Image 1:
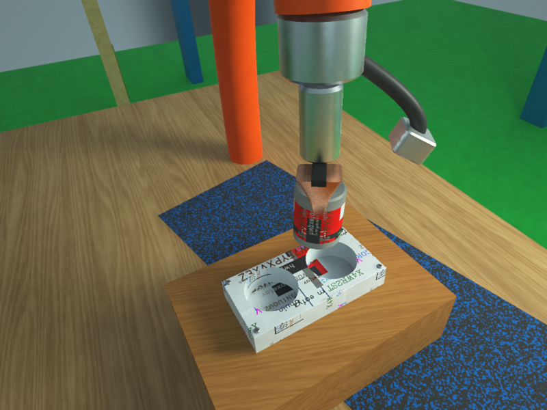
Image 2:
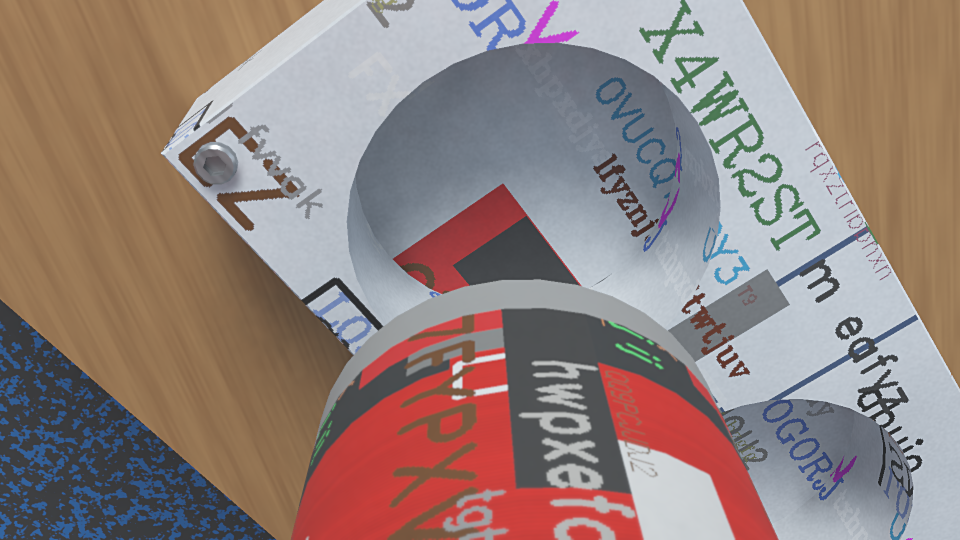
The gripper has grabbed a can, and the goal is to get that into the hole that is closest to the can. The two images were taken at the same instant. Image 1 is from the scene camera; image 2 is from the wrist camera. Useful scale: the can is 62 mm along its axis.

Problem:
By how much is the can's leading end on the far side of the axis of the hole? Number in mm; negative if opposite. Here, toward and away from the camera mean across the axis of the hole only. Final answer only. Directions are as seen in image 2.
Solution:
15
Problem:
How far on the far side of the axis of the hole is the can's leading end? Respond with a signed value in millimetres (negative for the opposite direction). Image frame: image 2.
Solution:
15
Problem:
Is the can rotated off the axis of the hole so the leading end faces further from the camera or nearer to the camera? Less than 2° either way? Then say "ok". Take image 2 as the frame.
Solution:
further
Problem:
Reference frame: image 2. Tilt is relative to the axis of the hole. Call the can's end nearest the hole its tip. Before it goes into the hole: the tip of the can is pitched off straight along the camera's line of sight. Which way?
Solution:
Away from the lens
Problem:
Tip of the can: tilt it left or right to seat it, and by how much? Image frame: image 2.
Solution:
Left by 2.6°
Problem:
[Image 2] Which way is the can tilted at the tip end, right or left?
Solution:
Right
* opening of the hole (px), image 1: (331, 258)
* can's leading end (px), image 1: (316, 234)
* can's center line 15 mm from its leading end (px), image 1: (317, 223)
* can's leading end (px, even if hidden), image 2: (518, 451)
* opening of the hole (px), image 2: (535, 229)
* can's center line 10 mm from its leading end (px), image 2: (522, 501)
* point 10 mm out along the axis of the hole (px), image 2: (544, 259)
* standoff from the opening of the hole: 31 mm
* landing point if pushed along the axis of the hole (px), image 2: (496, 326)
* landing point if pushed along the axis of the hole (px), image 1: (316, 254)
